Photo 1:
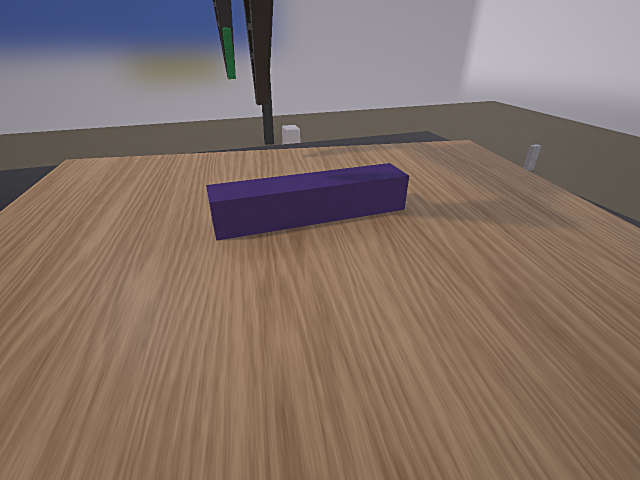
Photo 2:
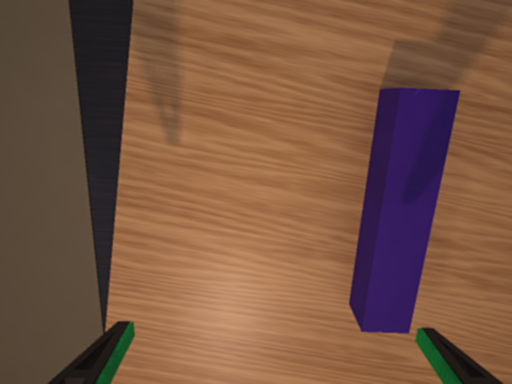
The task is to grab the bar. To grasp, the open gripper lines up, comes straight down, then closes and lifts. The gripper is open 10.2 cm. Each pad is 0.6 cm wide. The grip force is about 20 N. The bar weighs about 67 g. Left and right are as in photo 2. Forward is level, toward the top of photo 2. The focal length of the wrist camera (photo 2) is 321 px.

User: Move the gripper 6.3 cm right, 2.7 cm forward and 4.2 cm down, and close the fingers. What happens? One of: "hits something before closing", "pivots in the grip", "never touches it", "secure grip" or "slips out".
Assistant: never touches it
